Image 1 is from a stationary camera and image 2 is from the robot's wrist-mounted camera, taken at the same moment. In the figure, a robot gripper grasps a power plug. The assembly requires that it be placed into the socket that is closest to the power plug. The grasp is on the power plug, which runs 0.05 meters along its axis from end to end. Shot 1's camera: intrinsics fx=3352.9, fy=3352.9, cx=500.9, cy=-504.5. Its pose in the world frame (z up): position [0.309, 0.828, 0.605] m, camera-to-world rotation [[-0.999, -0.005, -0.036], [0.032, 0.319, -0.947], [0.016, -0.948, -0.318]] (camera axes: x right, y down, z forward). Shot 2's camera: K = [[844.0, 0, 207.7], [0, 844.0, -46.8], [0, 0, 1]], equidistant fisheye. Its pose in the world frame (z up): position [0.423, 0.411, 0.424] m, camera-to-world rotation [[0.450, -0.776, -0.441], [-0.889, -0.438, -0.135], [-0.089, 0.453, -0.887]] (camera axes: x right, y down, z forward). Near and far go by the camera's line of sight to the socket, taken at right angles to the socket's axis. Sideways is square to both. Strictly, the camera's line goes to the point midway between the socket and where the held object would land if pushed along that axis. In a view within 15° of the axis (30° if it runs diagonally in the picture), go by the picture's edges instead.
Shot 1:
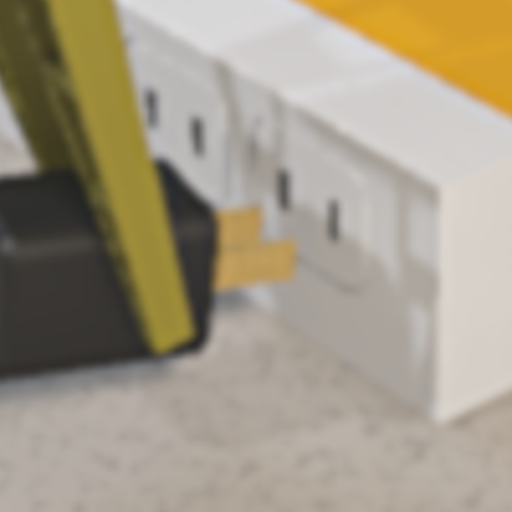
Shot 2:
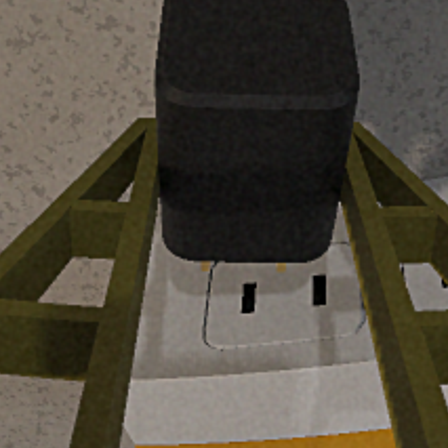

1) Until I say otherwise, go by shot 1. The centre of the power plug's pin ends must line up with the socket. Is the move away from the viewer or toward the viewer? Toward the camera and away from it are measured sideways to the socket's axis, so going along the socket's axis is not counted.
Away

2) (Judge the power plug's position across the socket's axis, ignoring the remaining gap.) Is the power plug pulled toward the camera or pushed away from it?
pulled

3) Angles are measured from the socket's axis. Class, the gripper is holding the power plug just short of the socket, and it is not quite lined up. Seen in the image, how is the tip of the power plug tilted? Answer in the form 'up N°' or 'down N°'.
down 15°

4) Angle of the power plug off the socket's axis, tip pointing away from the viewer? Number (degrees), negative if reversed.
-7

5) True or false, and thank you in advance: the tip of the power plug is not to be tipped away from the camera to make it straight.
False

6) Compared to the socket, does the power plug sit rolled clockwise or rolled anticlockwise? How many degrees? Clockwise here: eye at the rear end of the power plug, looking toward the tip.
2° anticlockwise

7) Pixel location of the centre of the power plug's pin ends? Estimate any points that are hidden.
[278, 242]

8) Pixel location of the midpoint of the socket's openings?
[308, 204]

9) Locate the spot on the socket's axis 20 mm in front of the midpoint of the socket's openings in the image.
[210, 248]

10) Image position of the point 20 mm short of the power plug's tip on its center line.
[161, 257]

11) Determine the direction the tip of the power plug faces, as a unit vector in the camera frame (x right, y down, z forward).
[0.88, -0.01, 0.48]

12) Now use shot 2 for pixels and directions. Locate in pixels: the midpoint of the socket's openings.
[283, 294]

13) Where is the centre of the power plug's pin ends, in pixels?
[242, 258]

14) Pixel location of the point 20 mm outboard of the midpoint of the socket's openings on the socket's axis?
[261, 217]

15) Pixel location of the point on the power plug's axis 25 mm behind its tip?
[249, 163]

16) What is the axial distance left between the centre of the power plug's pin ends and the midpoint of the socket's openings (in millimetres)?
10.4

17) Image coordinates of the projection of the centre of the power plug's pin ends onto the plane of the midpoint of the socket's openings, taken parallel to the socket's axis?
[255, 295]

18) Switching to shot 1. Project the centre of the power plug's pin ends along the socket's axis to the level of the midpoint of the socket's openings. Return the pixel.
[329, 219]
